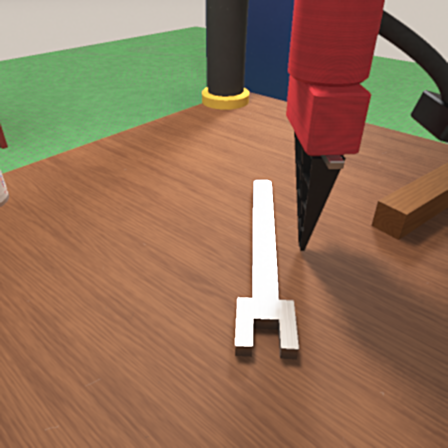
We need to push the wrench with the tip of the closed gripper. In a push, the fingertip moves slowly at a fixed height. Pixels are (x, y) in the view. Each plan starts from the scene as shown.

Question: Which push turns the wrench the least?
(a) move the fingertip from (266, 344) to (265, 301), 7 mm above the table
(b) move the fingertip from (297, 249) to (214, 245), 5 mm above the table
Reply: (a)
